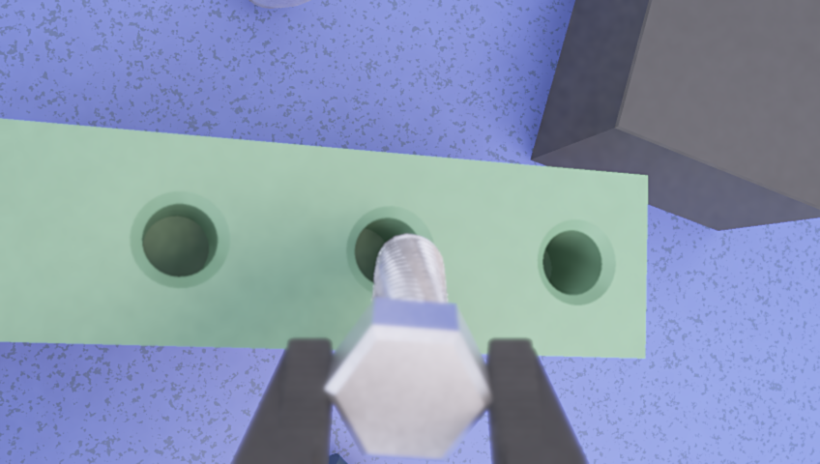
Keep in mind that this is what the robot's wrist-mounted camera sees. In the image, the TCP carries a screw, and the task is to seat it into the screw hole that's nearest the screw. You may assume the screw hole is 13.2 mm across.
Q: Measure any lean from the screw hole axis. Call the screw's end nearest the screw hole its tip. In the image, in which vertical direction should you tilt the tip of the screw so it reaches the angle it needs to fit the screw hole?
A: Down
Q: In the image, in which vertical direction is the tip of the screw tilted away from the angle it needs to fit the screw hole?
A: Up
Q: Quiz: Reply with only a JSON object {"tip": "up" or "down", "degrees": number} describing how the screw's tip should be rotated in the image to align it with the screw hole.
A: {"tip": "down", "degrees": 20}
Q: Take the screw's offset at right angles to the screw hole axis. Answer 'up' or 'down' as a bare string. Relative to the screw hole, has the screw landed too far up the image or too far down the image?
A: down
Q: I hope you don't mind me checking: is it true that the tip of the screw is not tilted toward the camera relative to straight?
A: Yes
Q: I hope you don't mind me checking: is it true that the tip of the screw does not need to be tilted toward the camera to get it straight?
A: No
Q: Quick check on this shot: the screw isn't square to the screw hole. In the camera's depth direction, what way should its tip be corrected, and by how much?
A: Toward the camera, 20°
